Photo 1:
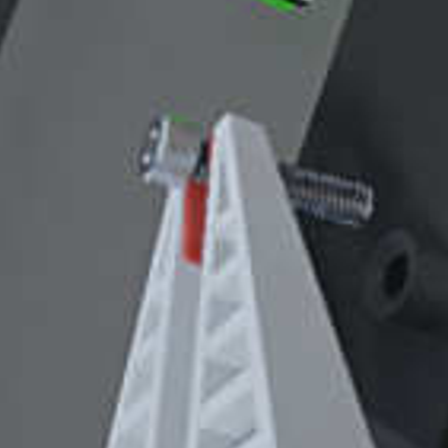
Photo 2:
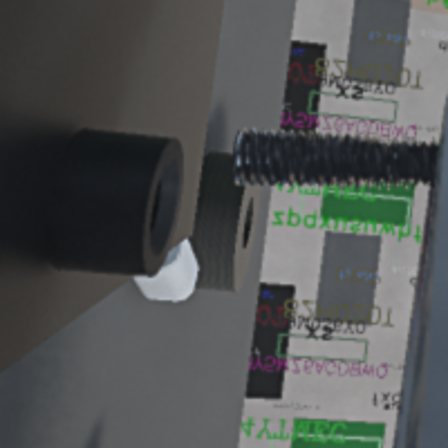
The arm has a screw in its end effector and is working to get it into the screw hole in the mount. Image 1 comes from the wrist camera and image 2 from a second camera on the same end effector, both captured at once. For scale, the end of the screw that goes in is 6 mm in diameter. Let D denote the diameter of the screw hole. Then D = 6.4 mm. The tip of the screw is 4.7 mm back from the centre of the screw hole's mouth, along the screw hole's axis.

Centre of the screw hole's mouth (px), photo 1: [389, 273]
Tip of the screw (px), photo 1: [363, 207]
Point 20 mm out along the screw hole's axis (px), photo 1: [266, 231]
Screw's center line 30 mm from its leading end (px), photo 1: [167, 151]
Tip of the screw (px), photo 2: [238, 156]
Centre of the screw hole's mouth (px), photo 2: [165, 206]
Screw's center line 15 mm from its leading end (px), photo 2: [388, 161]
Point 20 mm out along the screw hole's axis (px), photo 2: [385, 227]
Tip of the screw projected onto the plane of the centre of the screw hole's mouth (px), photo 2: [190, 151]
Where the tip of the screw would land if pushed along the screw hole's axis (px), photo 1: [389, 217]
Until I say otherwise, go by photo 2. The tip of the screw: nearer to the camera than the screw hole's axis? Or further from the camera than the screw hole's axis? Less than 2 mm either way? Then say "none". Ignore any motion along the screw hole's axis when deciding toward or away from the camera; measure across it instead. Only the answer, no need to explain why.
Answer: Further
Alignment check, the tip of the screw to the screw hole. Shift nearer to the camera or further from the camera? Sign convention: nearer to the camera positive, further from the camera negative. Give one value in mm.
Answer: 6.9
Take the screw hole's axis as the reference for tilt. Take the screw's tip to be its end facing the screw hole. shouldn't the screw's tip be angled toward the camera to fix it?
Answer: yes
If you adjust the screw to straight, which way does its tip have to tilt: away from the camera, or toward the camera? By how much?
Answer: Toward the camera, 4 degrees
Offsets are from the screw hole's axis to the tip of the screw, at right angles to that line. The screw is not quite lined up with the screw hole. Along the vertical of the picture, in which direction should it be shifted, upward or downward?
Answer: Downward
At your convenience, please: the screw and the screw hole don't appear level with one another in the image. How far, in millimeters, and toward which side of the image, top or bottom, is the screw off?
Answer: Toward the top, 5.4 mm
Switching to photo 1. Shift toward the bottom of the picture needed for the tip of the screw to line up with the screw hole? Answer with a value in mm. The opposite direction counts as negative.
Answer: 7.5
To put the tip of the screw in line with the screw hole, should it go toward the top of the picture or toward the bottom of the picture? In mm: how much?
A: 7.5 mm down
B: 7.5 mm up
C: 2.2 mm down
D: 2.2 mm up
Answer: A
